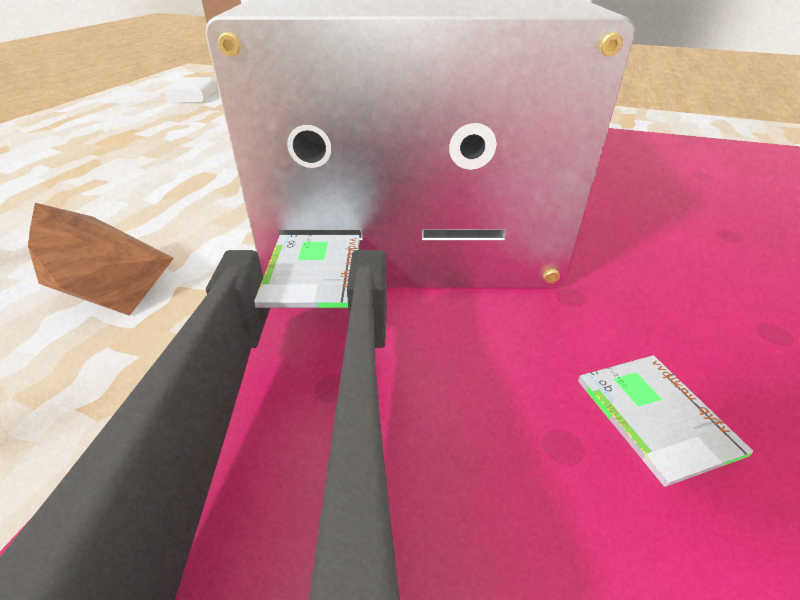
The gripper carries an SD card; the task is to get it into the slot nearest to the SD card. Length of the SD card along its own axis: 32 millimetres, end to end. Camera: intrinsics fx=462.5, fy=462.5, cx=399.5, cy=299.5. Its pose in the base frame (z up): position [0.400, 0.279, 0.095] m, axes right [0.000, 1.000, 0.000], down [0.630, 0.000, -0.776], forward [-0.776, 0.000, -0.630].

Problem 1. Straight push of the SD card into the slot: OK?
Yes. It's lined up and straight, so push it straight in.

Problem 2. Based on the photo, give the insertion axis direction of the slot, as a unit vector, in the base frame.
[-1.00, 0.00, 0.00]

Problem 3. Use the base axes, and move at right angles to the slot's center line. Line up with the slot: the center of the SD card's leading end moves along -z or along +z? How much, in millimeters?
0.3 mm +z

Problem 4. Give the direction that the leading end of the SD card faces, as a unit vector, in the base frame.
[-1.00, 0.00, 0.00]

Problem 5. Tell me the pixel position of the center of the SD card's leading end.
(319, 237)

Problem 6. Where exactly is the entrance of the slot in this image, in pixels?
(320, 234)

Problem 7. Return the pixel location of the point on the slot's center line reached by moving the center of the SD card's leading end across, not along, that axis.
(319, 237)

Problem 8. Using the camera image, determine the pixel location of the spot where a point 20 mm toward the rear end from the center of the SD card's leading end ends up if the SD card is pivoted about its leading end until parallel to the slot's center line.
(310, 276)

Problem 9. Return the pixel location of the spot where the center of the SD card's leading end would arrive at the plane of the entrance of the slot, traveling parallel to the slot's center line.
(320, 235)

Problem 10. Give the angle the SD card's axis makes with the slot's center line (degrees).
0
